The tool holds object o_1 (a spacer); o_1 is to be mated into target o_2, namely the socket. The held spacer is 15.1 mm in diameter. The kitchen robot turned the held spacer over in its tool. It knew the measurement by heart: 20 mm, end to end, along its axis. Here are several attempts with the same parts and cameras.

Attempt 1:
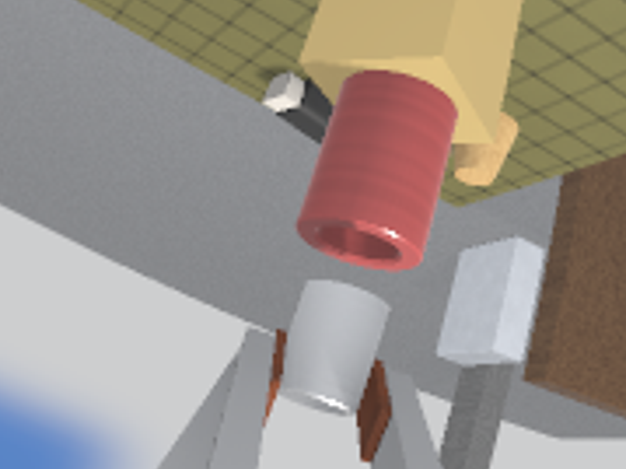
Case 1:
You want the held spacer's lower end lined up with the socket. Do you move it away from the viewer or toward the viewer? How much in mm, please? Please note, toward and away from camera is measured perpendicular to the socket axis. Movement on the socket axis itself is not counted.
away, 2 mm
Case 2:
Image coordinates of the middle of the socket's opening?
[357, 245]
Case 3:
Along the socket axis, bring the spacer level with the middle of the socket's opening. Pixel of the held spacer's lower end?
[363, 244]
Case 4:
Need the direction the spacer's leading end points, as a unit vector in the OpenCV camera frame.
[0.31, -0.79, 0.53]

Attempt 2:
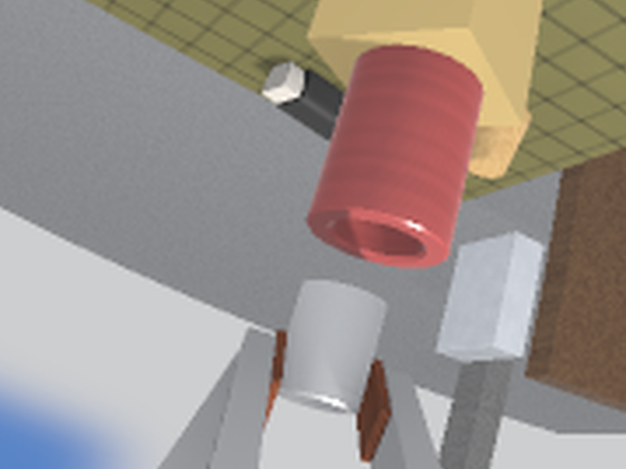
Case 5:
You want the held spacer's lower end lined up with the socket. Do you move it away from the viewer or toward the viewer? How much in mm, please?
toward, 14 mm
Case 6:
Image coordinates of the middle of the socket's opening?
[376, 241]
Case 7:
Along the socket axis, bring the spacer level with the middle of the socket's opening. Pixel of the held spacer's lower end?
[354, 261]
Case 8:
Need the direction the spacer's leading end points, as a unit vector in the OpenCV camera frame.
[0.27, -0.81, 0.53]

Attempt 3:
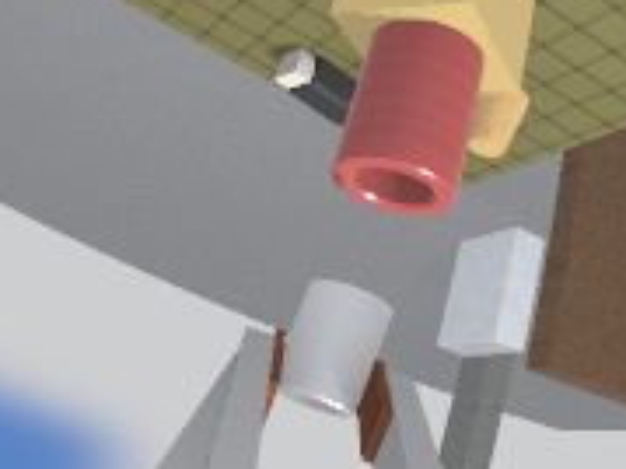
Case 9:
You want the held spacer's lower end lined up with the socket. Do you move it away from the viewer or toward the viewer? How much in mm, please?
0 mm
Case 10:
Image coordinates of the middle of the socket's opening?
[392, 189]
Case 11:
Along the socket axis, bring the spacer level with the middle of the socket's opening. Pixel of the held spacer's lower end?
[382, 186]
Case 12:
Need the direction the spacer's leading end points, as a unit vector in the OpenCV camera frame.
[0.36, -0.77, 0.52]

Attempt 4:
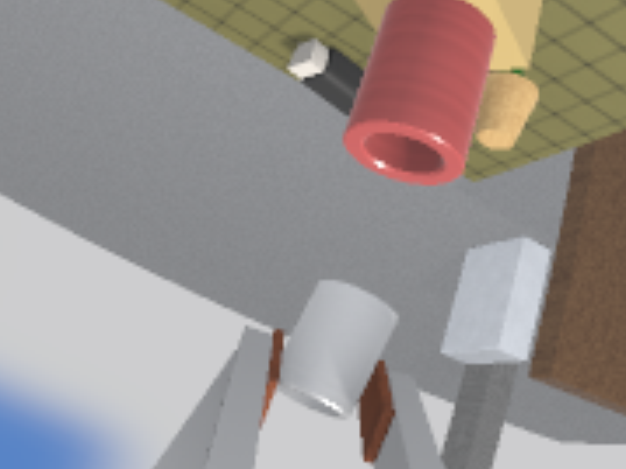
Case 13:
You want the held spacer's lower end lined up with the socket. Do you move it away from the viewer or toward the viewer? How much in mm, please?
0 mm
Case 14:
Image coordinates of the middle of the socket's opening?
[402, 156]
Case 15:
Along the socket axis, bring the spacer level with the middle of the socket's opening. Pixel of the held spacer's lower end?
[402, 156]
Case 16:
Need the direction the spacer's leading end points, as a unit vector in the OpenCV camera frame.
[0.44, -0.74, 0.52]

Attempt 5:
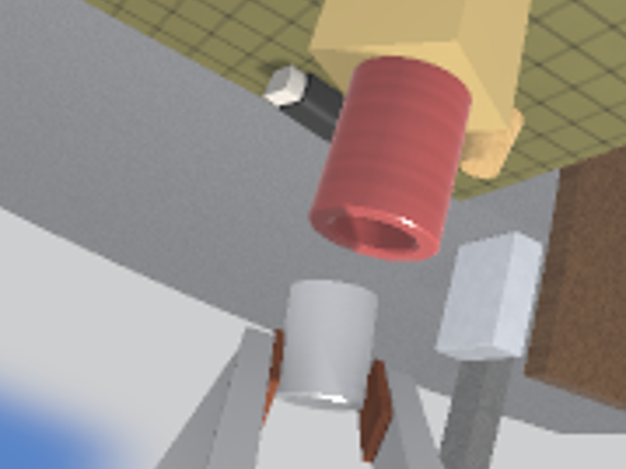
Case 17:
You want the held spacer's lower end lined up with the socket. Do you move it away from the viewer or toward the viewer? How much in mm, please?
toward, 3 mm
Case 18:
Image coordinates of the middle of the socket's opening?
[372, 236]
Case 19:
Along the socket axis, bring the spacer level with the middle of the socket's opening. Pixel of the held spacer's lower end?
[351, 235]
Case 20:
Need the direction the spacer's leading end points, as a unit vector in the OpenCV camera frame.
[0.14, -0.82, 0.55]

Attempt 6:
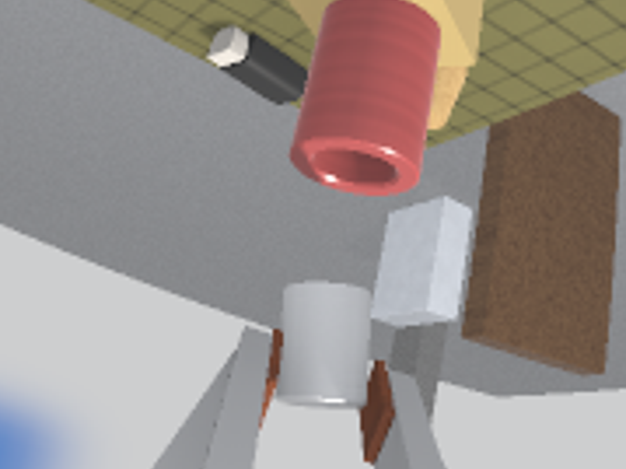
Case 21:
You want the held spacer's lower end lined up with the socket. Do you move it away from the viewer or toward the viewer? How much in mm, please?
toward, 4 mm
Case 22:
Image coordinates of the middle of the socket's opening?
[353, 169]
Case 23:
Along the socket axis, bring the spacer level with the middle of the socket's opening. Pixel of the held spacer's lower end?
[351, 178]
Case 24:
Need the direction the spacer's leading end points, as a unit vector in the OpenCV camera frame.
[0.07, -0.86, 0.50]

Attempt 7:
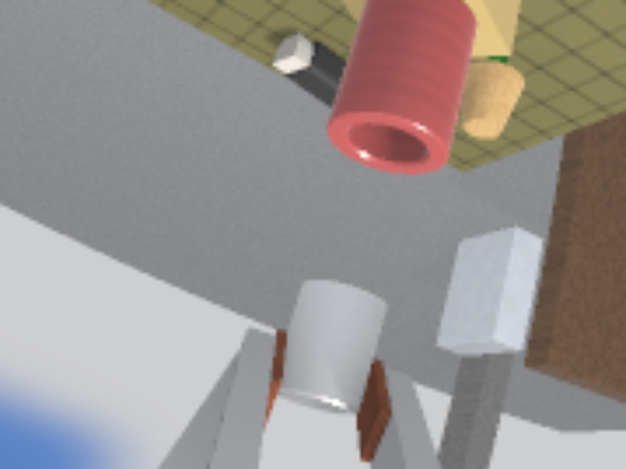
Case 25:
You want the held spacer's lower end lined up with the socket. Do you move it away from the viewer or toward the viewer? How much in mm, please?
0 mm
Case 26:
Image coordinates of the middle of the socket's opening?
[386, 146]
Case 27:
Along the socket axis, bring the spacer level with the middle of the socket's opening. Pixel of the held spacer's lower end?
[386, 146]
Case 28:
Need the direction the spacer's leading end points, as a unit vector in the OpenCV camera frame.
[0.27, -0.81, 0.53]

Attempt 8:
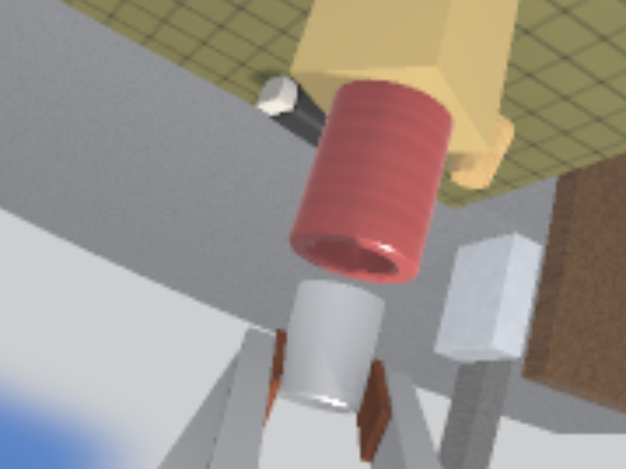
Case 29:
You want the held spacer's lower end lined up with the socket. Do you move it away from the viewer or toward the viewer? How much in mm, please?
0 mm
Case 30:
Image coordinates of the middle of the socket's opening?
[352, 259]
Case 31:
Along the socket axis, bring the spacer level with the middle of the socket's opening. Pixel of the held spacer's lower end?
[352, 259]
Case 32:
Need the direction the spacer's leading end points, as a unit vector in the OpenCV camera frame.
[0.24, -0.82, 0.52]
